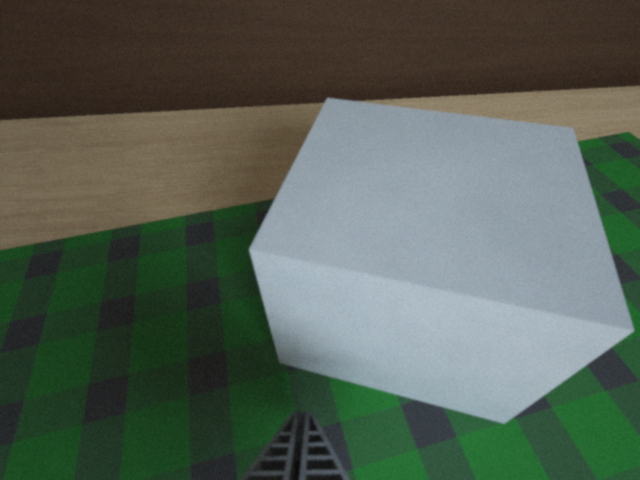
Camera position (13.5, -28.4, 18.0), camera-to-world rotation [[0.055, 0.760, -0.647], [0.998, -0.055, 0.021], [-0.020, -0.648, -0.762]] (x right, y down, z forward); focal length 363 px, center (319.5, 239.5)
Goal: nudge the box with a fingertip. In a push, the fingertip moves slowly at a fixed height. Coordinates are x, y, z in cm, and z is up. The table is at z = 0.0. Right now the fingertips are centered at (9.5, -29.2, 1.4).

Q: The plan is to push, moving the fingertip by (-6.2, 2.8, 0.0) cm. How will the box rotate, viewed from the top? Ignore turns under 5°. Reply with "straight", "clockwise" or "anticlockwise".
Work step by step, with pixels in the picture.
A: The push goes from (302, 426) to (351, 295).
In the picture, it goes mostly up.
The center of mass is at (413, 255). Projected to the push's height, it's at (402, 293).
The push's line passes left of the center of mass.
Pushing up, left of the center of mass, turns it clockwise.
Answer: clockwise

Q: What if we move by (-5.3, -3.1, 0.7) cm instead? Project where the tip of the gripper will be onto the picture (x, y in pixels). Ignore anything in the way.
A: (237, 310)

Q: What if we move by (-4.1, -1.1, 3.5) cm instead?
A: (270, 299)
